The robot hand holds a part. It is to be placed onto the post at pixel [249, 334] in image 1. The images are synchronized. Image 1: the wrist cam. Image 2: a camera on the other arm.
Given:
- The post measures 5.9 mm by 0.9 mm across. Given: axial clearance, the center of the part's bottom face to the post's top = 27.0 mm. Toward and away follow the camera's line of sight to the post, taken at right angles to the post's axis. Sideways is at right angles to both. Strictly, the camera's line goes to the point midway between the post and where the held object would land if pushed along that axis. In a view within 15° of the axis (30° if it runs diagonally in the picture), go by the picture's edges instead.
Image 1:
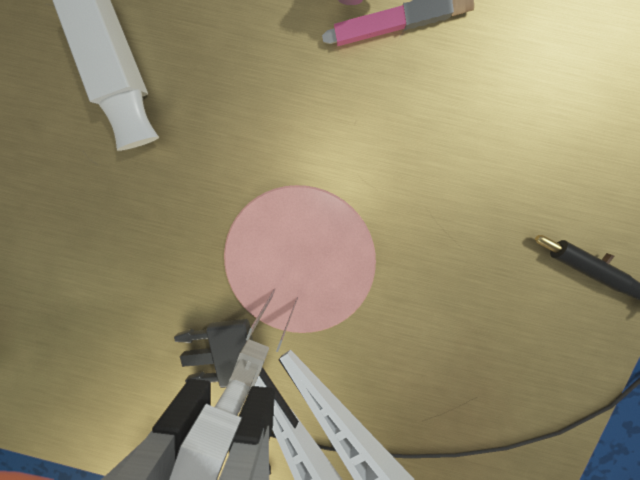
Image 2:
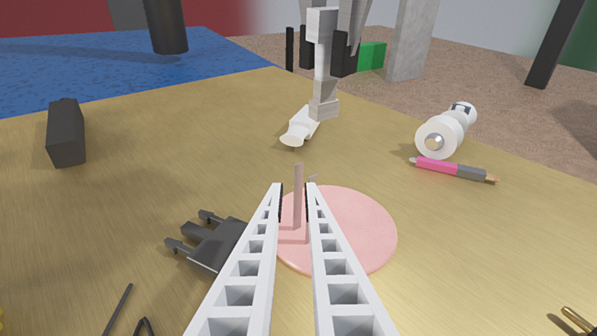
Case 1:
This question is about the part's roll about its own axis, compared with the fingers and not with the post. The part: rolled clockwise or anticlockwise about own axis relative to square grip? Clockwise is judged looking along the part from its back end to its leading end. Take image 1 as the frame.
clockwise

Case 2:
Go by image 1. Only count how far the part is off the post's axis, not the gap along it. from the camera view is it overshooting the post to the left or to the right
to the right

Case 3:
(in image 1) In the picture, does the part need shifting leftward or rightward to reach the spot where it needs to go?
It needs shifting leftward.

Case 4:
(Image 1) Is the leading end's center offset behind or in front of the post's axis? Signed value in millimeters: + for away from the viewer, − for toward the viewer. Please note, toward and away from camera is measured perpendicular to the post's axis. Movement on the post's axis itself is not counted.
-9

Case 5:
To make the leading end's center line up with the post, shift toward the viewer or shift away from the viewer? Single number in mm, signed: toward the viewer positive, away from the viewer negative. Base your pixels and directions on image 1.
-9
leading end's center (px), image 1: [252, 358]
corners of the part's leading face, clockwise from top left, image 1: [248, 338], [269, 346], [257, 378], [236, 370]
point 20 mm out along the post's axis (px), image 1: [233, 361]
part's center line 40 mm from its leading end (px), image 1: [202, 462]
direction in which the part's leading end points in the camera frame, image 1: [0.07, -0.21, 0.98]
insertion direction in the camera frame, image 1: [0.07, -0.21, 0.98]
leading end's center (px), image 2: [322, 117]
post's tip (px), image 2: [298, 163]
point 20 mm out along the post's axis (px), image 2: [300, 129]
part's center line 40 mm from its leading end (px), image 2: [329, 25]
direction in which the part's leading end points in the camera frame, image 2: [-0.02, 0.83, 0.55]
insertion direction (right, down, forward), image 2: [-0.03, 0.83, 0.55]
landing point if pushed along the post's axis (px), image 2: [319, 164]
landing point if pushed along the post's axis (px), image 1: [270, 322]
